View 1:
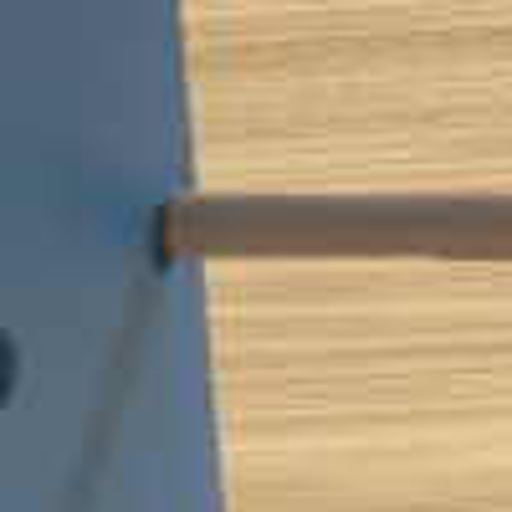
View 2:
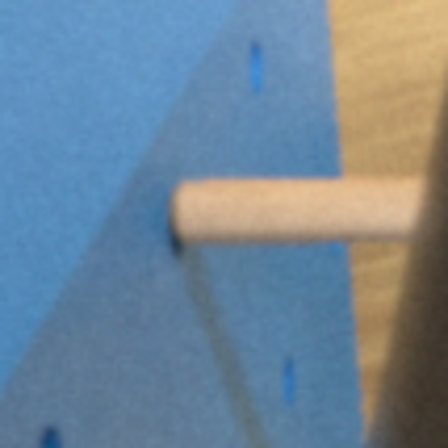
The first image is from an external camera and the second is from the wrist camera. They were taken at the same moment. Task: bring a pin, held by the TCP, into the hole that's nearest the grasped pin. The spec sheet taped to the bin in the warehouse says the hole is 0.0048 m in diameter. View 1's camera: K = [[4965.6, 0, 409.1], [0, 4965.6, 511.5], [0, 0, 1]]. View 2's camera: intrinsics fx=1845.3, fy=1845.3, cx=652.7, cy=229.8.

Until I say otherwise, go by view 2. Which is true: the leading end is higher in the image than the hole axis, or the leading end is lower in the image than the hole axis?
Higher
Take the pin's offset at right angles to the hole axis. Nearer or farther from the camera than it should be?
nearer
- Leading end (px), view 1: (169, 225)
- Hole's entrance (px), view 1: (162, 238)
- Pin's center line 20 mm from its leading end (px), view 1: (463, 225)
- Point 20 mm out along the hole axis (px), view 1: (457, 238)
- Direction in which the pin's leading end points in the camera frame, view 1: [-0.96, -0.02, 0.28]
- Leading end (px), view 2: (175, 213)
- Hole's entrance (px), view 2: (176, 224)
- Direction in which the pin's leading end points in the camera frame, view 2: [-1.00, 0.02, -0.02]
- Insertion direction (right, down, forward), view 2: [-1.00, 0.02, -0.02]
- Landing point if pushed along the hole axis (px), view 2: (173, 213)
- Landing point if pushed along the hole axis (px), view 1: (167, 225)
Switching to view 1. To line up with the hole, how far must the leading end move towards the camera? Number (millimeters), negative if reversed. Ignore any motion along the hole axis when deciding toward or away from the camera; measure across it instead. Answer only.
+0.8
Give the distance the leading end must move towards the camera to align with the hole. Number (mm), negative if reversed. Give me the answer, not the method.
+0.8
